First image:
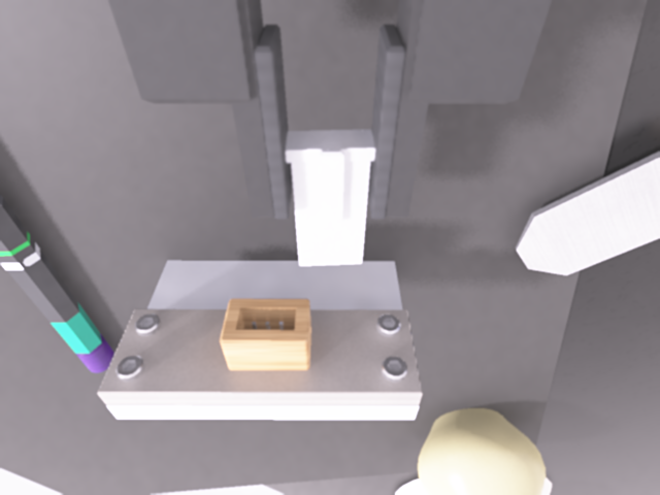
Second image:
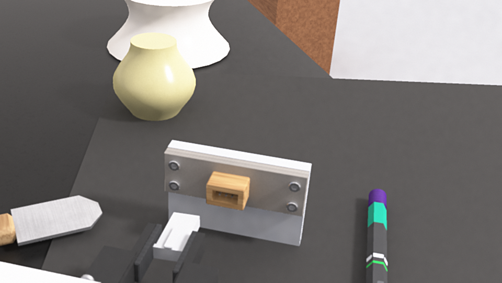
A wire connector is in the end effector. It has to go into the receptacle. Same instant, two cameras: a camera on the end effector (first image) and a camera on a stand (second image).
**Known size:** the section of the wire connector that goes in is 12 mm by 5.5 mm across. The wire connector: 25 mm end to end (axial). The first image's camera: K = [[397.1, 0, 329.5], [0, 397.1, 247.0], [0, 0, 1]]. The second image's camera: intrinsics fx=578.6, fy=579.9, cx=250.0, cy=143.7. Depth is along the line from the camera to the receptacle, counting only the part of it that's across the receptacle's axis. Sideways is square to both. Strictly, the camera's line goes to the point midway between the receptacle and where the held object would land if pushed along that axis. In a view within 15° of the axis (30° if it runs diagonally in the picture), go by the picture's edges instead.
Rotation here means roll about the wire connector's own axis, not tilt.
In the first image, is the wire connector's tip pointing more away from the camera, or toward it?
away
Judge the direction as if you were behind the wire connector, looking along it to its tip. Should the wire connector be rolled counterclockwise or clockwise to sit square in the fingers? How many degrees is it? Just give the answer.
clockwise, 3°
